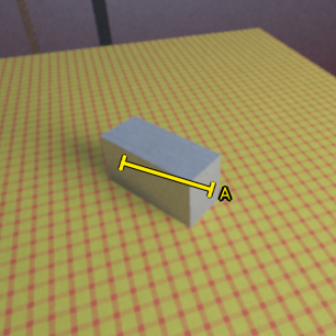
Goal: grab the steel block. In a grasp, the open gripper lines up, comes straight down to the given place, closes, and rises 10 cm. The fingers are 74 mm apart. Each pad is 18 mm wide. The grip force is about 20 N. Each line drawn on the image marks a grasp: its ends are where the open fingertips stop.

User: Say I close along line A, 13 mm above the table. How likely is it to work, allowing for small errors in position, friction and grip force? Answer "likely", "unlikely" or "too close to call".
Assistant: unlikely
